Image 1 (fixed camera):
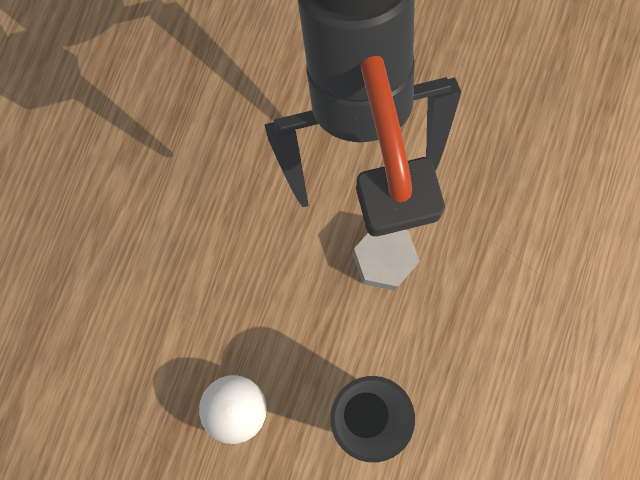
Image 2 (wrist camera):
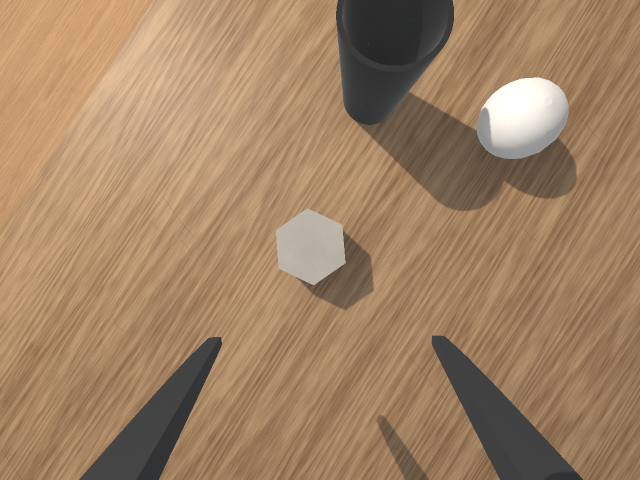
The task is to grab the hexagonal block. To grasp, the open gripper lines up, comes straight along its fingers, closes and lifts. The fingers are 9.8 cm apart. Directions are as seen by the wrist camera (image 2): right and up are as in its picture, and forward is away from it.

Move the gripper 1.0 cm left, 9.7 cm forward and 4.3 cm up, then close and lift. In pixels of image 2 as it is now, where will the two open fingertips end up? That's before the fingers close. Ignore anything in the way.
[250, 245] and [371, 243]

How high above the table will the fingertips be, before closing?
2.1 cm

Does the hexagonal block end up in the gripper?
Yes.
